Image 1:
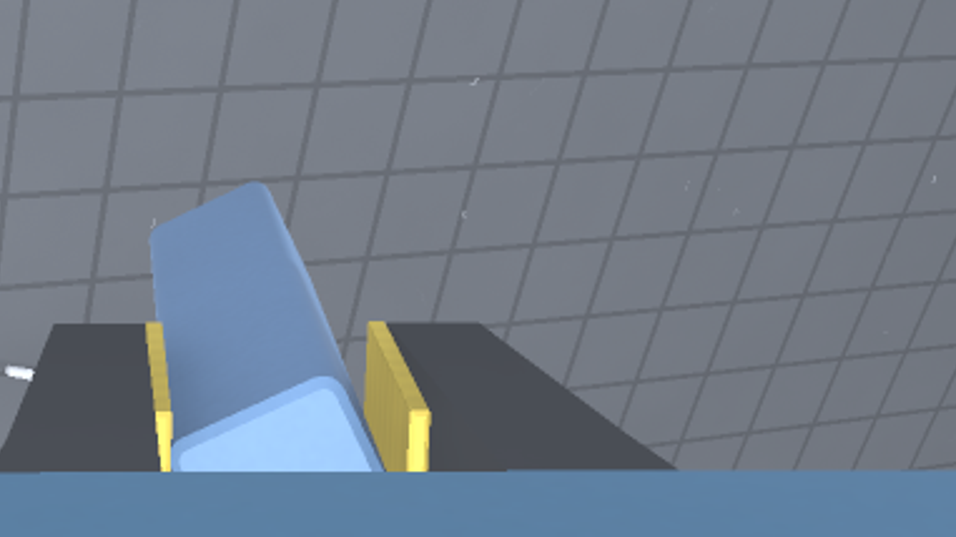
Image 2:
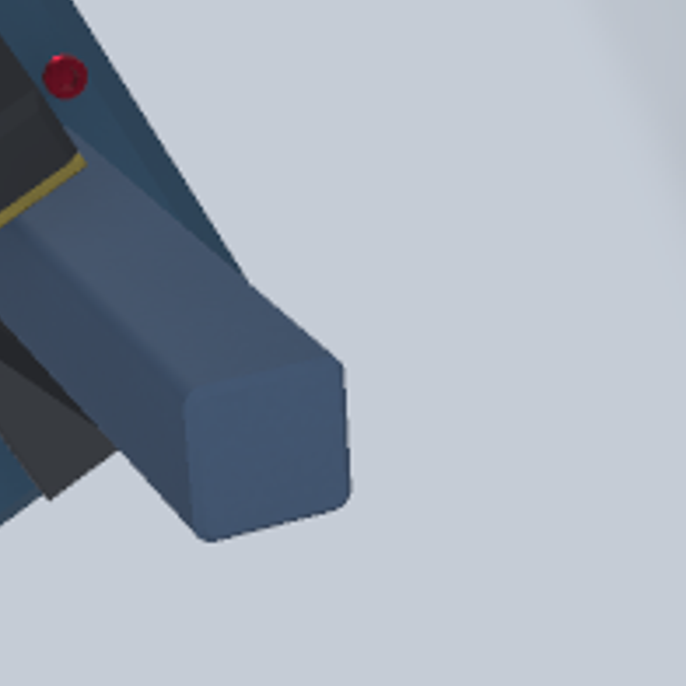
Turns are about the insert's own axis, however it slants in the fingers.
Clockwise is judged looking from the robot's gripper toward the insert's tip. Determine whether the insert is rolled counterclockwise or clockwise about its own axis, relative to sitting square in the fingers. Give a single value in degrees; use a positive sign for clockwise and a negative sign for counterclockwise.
-26
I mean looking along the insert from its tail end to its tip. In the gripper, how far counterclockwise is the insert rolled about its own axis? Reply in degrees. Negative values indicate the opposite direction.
26
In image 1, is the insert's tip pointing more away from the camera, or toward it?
Away
